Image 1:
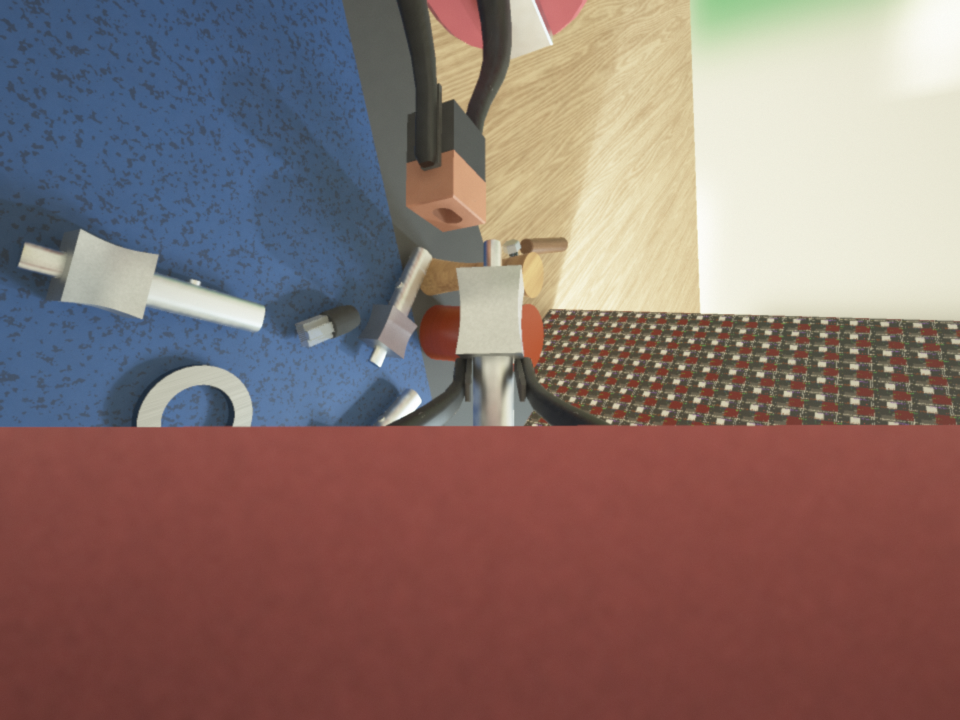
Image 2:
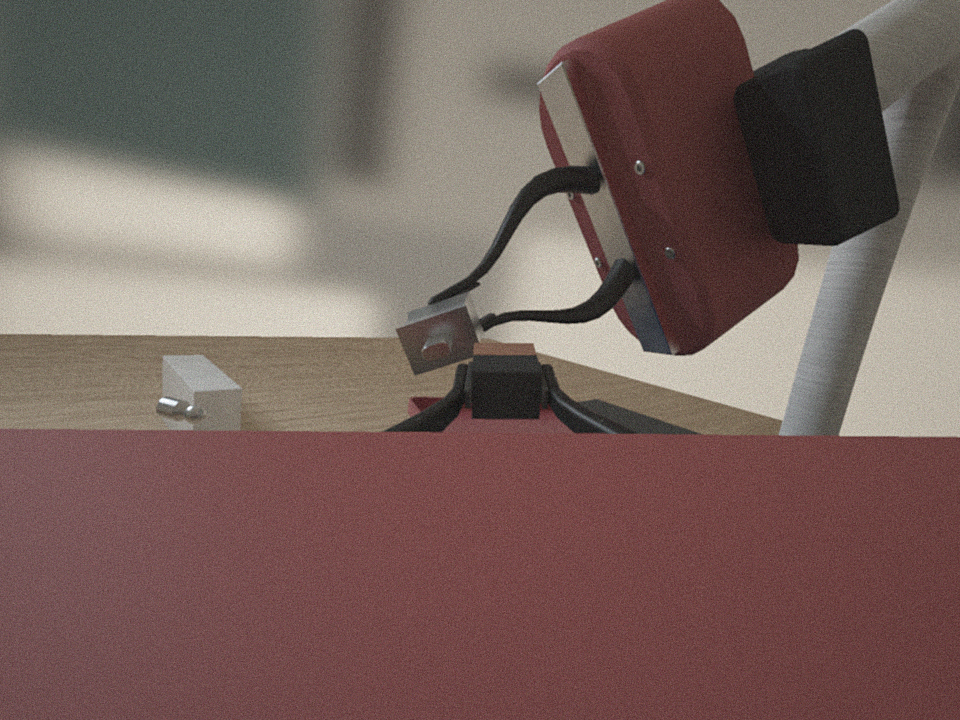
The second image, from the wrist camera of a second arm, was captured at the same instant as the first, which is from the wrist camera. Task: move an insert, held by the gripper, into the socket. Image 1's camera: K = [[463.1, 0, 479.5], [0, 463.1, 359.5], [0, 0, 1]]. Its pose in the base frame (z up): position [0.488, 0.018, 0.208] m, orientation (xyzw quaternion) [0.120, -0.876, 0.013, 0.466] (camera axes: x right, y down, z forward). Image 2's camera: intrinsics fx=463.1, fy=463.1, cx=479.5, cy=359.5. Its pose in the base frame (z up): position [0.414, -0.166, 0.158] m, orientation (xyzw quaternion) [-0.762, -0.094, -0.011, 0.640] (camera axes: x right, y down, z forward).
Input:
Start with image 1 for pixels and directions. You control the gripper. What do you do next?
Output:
Roll the insert 19 degrees counterclockwise, as seen from its rear end. Move the insert 11.9 mm left and 16.5 mm towards the camera. Then slide it straight in.

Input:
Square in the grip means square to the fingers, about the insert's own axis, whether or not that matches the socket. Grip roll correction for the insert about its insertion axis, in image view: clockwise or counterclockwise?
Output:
clockwise

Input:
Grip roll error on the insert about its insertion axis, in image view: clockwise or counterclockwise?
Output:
counterclockwise

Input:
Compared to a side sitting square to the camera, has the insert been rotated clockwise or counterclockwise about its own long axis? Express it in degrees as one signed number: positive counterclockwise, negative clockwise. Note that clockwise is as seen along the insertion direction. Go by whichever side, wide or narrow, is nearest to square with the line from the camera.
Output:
+6

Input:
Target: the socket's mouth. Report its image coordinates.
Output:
[447, 216]

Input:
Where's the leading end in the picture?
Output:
[492, 245]

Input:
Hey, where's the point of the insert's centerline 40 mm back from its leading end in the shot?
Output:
[493, 386]

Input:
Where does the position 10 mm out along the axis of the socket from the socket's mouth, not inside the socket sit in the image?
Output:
[447, 255]

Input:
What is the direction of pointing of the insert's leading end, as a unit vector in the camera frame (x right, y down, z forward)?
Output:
[0.00, -0.99, 0.12]

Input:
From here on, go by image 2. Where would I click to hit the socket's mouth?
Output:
[503, 363]

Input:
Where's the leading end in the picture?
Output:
[436, 351]

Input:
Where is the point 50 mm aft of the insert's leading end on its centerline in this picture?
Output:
[450, 312]

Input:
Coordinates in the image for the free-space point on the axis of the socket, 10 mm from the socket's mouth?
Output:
[502, 352]

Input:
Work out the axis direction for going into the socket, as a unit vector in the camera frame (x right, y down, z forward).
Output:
[-0.02, 0.33, -0.94]

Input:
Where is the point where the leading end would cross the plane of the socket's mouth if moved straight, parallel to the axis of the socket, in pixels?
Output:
[435, 353]

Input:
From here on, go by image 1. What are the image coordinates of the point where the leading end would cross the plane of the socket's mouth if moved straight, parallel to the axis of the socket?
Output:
[492, 241]
